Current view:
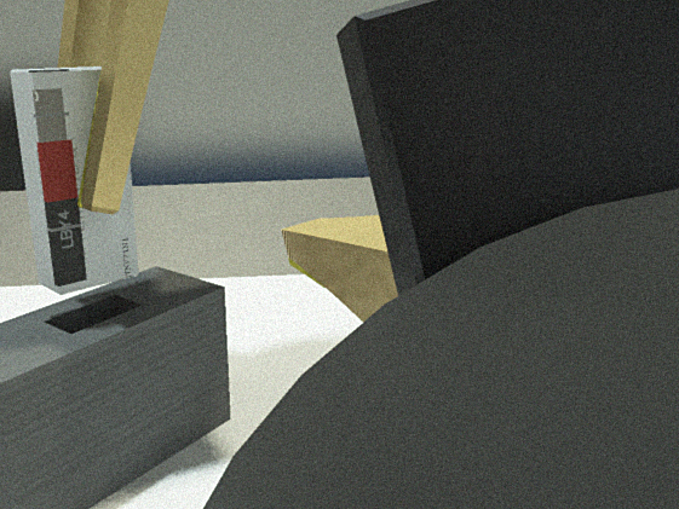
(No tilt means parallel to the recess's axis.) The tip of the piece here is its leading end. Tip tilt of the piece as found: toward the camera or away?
As found, the tip is tilted 2° toward the camera.
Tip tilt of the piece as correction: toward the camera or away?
As correction, the tip should be tilted 2° away from the camera.
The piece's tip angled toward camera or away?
toward
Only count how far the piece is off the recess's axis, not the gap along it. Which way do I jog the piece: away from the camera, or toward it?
toward
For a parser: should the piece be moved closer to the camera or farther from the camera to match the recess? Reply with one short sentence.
It should be moved closer to the camera.
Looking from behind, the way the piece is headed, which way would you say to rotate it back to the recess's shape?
Counterclockwise.
